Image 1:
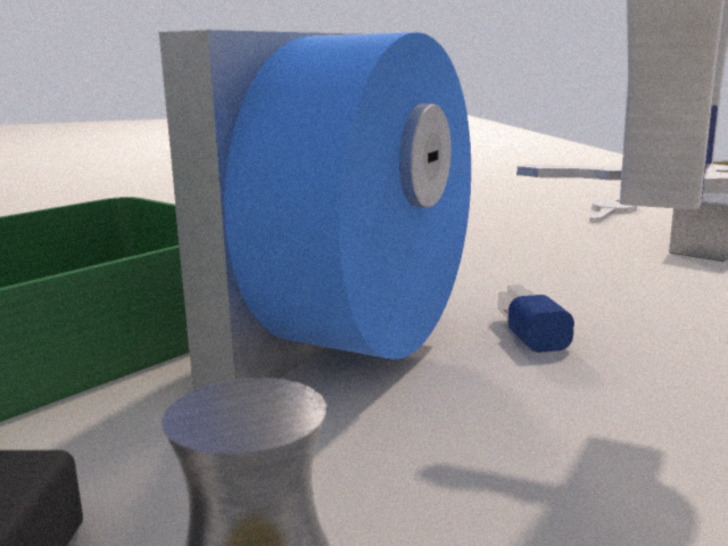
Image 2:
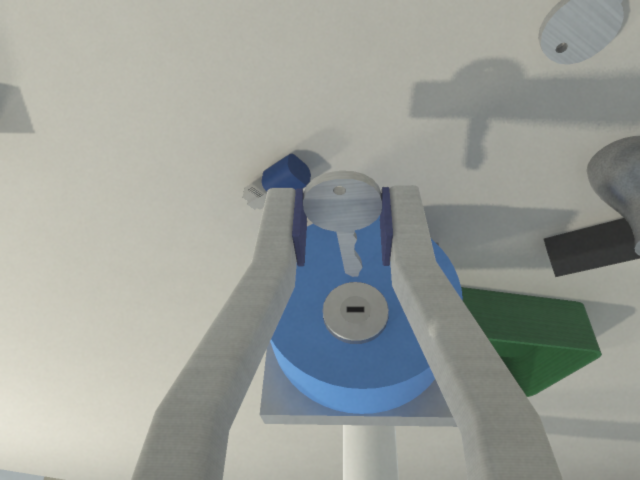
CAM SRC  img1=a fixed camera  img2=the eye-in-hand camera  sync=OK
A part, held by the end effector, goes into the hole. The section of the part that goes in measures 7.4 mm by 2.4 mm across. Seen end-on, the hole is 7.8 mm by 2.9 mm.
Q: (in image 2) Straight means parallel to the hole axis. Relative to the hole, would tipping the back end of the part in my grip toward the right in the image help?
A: Yes

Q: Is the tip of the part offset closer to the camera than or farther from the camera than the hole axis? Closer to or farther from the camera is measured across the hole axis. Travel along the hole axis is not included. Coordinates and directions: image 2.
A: farther

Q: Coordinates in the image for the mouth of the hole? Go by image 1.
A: (433, 156)

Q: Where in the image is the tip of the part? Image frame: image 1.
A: (517, 170)

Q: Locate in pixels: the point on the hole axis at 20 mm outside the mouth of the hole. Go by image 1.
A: (502, 159)

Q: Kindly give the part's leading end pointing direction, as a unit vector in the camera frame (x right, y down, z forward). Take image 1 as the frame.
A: [-0.93, -0.09, 0.37]

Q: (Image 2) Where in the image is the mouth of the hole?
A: (355, 309)

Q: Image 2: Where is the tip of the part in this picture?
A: (355, 274)

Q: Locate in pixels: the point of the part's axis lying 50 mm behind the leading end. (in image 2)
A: (339, 185)

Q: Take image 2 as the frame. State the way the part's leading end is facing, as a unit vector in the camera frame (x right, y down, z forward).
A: [0.16, 0.60, 0.78]

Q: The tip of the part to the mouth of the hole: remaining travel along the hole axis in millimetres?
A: 24.2 mm

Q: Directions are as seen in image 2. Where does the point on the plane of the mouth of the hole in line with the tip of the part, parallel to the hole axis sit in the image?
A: (355, 304)

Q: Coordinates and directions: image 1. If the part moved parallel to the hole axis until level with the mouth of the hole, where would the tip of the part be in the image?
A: (433, 166)

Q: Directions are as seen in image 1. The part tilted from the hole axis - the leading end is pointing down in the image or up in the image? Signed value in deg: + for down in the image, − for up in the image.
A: 1

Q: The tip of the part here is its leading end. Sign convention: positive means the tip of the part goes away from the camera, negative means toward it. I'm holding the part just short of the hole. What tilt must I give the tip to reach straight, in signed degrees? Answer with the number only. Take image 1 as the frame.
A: 6

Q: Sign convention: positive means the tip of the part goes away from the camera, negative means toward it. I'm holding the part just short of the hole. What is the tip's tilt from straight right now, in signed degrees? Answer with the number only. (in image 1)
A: -6
